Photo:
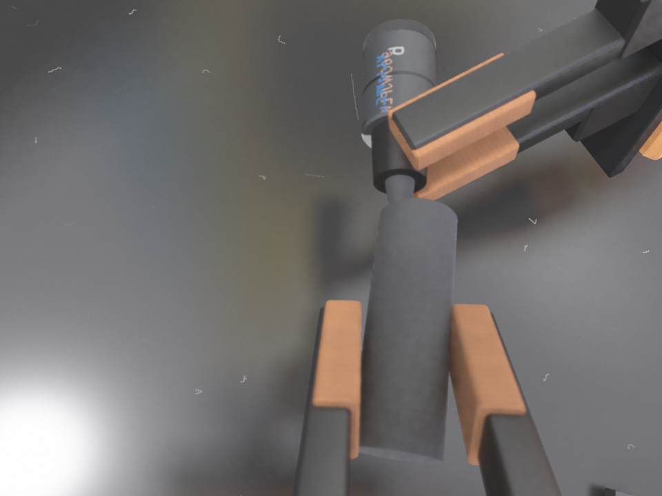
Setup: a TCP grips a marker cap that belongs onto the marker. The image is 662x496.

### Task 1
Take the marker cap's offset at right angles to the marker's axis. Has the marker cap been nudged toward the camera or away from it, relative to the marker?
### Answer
Toward it
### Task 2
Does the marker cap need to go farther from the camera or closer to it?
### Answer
Farther from the camera, by 1 mm.
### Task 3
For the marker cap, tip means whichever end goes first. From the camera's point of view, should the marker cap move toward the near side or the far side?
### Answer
Toward the far side.
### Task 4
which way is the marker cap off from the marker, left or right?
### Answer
right
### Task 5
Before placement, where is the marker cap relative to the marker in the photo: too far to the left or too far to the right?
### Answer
It's too far to the right.
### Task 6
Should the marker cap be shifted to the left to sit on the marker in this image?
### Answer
Yes
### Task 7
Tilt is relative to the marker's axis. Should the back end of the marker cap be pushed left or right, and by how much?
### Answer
Right, 6°
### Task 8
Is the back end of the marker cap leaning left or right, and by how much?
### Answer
Left, 6°
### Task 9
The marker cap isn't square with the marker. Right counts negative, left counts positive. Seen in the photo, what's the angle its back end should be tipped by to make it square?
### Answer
-6°
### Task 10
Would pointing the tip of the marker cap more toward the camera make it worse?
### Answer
No
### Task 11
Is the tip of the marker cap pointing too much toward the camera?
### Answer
No
